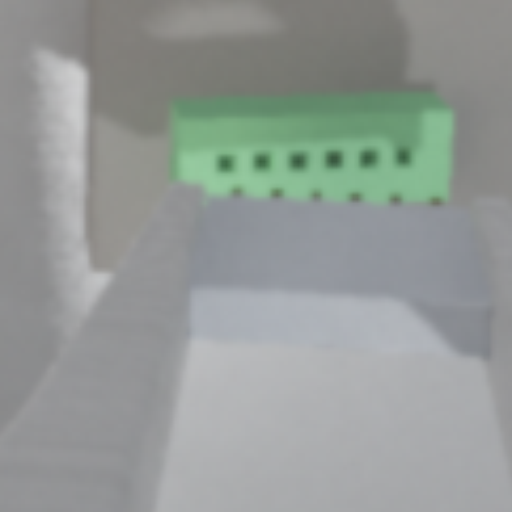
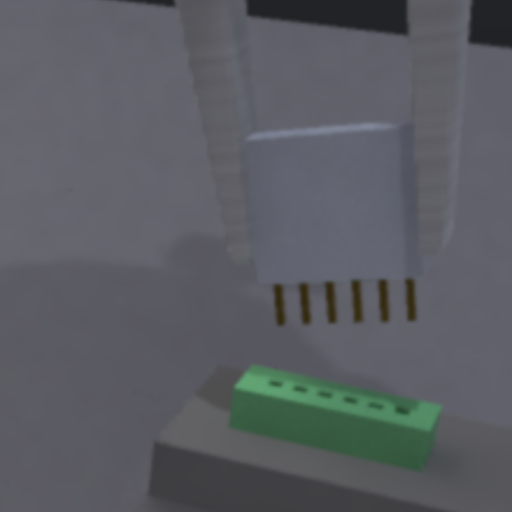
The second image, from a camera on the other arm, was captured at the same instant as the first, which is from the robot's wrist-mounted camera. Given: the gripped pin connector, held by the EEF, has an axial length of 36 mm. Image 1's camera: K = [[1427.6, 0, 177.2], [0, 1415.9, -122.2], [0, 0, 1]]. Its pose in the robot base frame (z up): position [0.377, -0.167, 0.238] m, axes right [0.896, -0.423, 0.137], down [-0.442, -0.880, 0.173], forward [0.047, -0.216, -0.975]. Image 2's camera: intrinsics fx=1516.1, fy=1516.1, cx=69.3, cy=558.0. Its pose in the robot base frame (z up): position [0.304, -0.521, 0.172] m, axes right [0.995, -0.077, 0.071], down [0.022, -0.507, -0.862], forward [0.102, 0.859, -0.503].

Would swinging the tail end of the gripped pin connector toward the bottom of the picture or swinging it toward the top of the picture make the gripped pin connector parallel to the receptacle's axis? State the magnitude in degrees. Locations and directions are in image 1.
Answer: Down, 2°
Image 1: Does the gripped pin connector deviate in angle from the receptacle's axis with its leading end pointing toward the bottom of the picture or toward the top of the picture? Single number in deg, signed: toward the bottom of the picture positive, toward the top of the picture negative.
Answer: 2
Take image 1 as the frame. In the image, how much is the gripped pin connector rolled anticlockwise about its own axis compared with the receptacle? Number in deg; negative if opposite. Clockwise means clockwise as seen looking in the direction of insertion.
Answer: 0
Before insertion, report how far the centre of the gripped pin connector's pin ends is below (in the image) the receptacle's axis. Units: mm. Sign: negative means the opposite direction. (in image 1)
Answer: -1
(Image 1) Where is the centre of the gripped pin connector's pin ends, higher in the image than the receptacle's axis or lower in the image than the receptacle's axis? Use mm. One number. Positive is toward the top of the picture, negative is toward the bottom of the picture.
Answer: 1
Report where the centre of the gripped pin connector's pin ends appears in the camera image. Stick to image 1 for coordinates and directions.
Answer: [335, 198]
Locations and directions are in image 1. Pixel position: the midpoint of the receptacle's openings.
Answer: [316, 160]
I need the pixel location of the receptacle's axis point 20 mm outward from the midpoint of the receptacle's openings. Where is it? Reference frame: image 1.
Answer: [353, 218]
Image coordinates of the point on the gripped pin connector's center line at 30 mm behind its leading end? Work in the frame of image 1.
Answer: [337, 296]
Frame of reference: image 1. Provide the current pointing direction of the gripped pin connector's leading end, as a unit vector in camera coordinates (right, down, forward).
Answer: [0.10, -0.14, 0.99]
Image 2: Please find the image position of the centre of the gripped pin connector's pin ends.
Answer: [345, 322]
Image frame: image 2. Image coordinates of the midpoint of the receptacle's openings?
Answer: [338, 396]
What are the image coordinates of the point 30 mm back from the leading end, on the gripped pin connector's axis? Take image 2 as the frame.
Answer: [334, 164]
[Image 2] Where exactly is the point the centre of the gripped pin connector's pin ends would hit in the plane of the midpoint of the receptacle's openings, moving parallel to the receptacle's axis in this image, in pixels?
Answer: [333, 394]
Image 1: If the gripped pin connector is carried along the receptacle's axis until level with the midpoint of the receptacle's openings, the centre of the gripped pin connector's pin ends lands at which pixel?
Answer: [309, 155]
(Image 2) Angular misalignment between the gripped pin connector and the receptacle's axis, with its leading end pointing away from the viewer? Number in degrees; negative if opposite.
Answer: -4
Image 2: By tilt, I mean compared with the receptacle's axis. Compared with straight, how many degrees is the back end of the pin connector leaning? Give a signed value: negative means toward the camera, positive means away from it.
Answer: +4°
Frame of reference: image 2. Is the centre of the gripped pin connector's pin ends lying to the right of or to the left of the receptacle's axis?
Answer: Left
